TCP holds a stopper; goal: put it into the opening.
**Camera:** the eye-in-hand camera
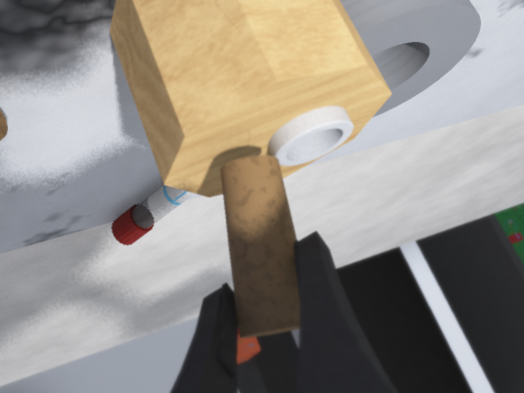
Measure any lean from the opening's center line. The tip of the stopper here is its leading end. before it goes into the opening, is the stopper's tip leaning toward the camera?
yes
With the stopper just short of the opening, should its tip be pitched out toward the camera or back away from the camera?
Back away from the camera
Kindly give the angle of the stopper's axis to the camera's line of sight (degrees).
74°
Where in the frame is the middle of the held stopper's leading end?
[249, 165]
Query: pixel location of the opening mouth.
[314, 145]
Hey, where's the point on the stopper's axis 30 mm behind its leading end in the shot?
[274, 313]
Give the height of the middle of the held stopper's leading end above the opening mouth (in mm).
2 mm
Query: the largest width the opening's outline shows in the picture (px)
62 px
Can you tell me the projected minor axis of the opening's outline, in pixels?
21 px
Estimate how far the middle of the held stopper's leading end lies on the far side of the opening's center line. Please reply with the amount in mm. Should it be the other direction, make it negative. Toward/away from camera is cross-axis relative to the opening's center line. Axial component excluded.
-10
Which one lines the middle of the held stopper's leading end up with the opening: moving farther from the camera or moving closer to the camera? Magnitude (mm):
farther, 10 mm
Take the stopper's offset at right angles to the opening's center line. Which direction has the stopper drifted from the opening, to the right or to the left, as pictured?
It has drifted to the left.
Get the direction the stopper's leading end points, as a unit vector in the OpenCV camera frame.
[-0.17, -0.91, 0.38]
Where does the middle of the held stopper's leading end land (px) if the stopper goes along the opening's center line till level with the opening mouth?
[246, 158]
